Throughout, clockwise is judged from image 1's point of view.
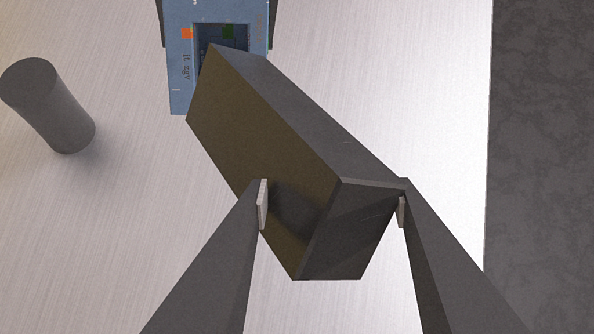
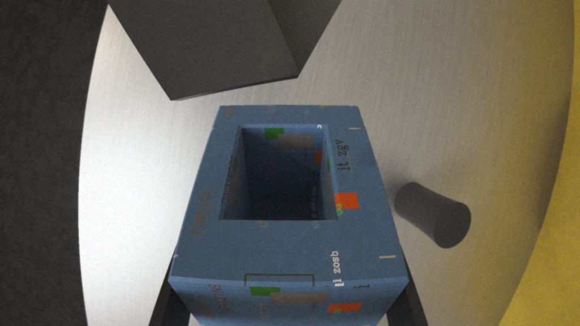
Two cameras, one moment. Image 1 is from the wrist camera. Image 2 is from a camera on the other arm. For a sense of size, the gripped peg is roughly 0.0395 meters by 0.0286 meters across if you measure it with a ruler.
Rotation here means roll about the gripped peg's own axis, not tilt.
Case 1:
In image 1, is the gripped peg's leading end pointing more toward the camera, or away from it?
away

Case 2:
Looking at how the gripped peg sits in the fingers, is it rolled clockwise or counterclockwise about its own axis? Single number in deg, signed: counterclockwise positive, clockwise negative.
-26

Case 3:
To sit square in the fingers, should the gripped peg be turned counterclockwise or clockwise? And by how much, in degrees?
counterclockwise, 26 deg
